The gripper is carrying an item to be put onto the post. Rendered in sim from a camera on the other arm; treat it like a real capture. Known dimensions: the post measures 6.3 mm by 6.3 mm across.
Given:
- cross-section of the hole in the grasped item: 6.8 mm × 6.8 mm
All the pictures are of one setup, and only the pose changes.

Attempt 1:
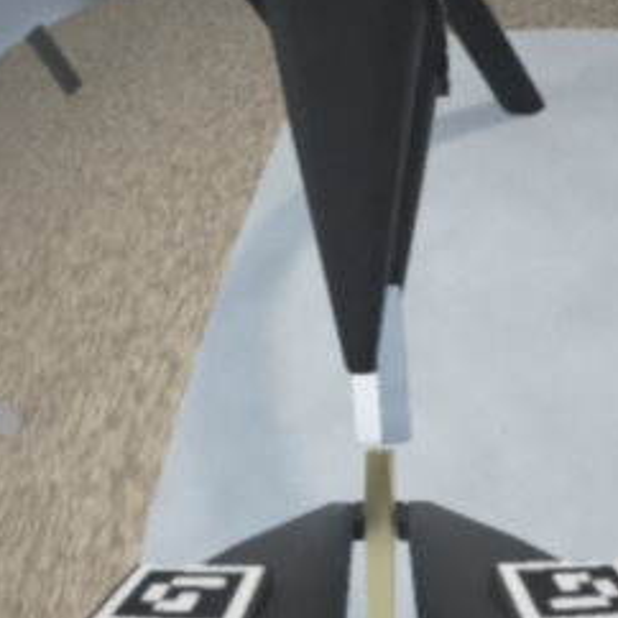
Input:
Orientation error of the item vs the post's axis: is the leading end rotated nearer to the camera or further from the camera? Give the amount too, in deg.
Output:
nearer, 8 degrees

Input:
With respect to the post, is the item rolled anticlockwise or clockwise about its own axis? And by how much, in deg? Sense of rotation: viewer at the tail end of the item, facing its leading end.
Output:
anticlockwise, 4 degrees

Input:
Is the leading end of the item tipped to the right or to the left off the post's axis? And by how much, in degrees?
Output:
right, 4 degrees
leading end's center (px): [385, 442]

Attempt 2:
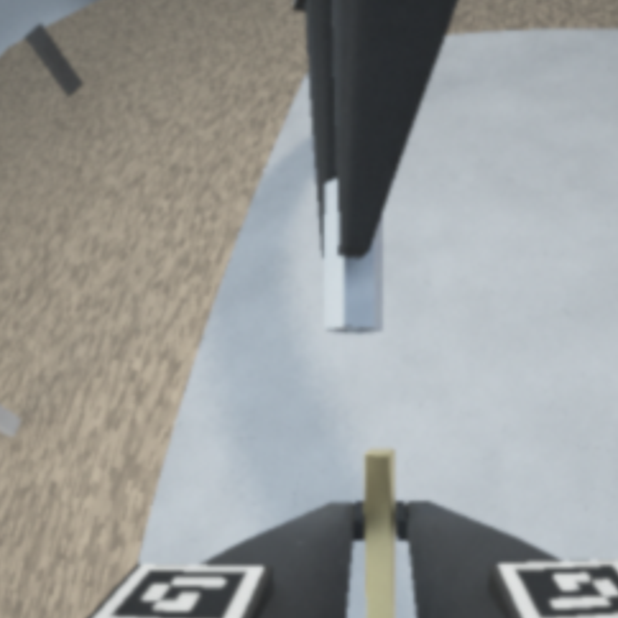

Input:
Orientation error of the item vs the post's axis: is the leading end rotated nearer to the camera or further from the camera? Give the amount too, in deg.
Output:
nearer, 7 degrees

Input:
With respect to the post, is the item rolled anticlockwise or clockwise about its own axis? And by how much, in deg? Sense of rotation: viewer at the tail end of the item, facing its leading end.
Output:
clockwise, 5 degrees

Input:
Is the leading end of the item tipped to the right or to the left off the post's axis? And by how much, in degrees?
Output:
left, 1 degree
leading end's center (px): [353, 330]

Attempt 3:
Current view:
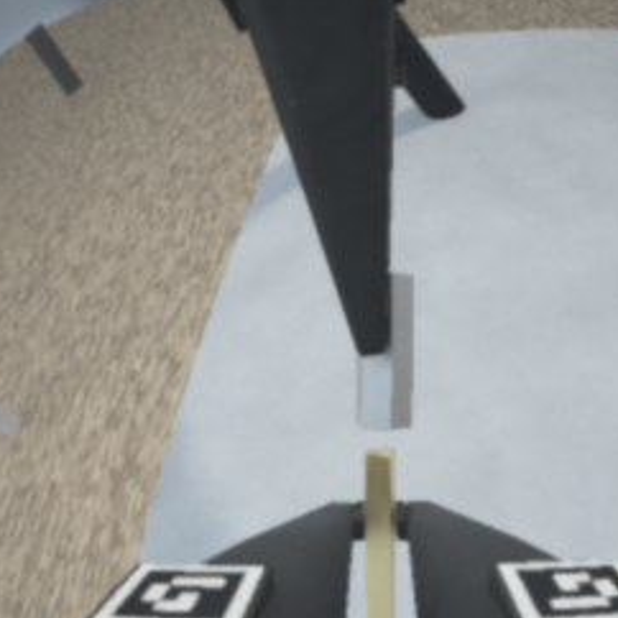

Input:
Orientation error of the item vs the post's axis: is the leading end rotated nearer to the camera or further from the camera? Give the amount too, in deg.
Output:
nearer, 2 degrees

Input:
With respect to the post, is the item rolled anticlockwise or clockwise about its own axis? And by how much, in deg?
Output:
anticlockwise, 24 degrees

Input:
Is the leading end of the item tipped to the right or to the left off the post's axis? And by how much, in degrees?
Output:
left, 1 degree
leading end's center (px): [384, 427]

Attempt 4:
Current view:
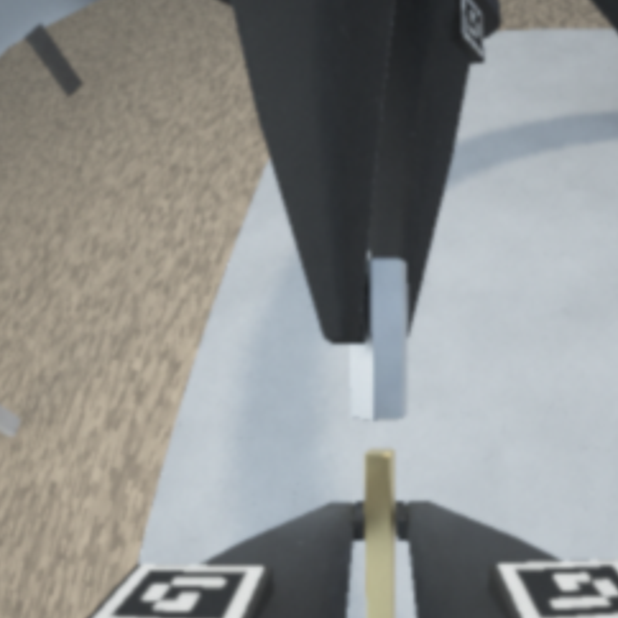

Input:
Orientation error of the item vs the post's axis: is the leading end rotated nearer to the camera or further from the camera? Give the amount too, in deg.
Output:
0 degrees

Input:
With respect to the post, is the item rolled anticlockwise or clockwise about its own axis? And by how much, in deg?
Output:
0 degrees

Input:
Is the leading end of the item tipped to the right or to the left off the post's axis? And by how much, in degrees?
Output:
0 degrees
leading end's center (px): [379, 416]

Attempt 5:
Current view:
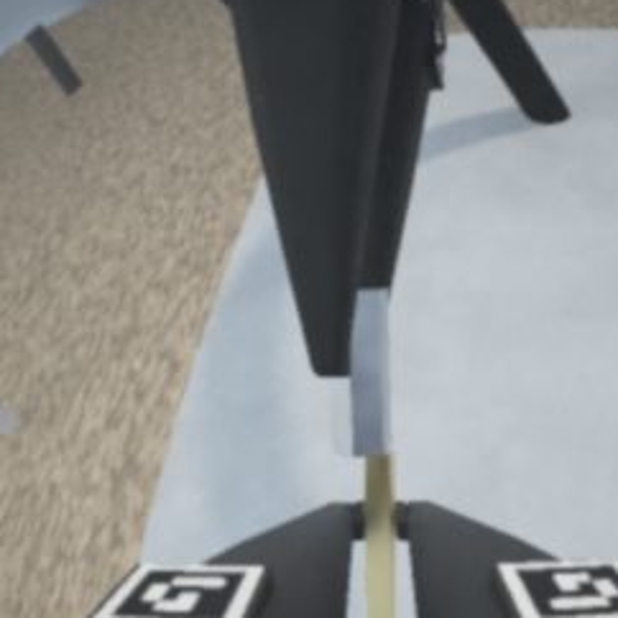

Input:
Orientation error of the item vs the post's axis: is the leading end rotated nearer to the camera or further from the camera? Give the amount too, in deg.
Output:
further, 7 degrees

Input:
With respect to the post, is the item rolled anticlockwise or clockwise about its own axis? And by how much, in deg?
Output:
clockwise, 3 degrees

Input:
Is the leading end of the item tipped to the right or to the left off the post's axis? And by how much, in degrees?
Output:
right, 1 degree
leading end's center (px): [362, 448]

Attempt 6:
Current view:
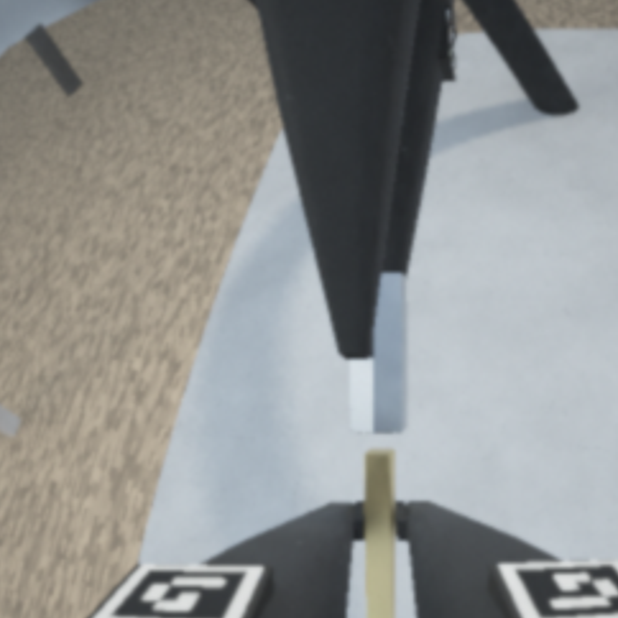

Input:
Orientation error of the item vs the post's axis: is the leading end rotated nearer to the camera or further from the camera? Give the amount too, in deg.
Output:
0 degrees

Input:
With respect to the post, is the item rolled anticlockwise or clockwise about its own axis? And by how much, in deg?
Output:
0 degrees

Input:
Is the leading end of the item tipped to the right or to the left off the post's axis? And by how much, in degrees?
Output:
0 degrees
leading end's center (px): [379, 429]

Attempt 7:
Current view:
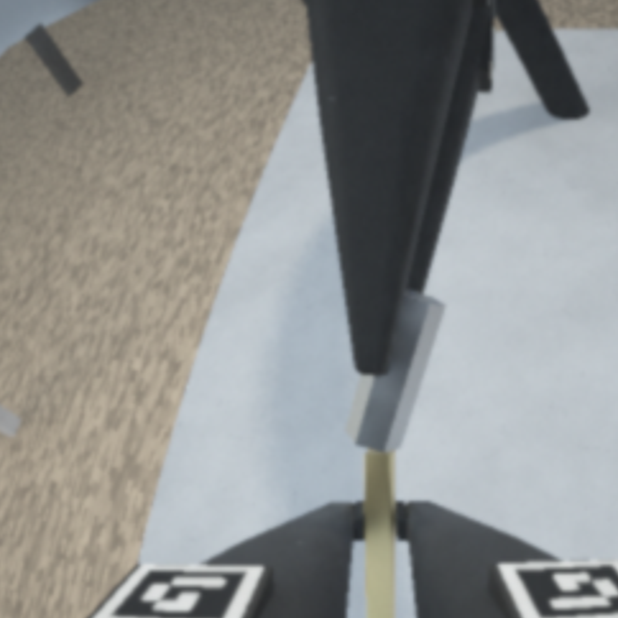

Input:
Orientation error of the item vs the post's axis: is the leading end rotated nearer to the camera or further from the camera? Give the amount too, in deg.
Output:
further, 13 degrees

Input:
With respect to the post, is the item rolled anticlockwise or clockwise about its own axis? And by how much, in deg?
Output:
clockwise, 24 degrees

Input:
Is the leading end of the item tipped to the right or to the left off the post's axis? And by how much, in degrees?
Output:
left, 16 degrees
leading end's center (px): [372, 440]

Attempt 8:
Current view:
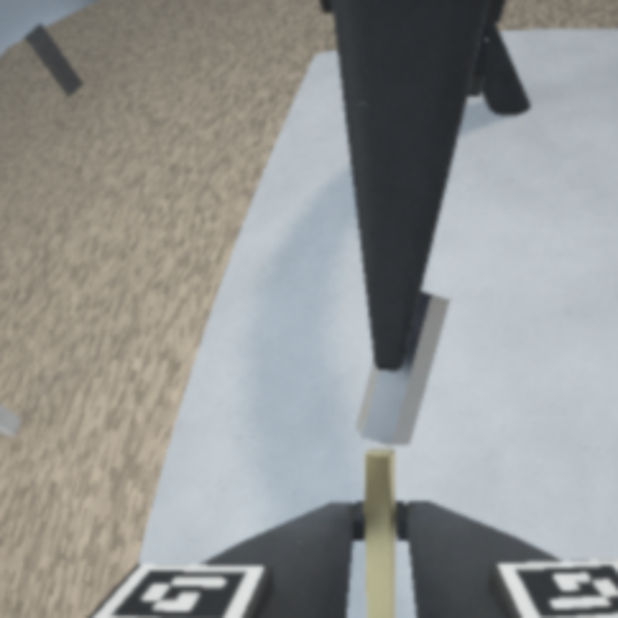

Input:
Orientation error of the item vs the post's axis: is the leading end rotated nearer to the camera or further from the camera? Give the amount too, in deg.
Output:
further, 3 degrees

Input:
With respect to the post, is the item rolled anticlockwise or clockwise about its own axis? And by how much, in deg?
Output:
anticlockwise, 29 degrees

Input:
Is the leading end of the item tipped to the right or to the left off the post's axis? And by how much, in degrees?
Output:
left, 15 degrees
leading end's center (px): [382, 437]
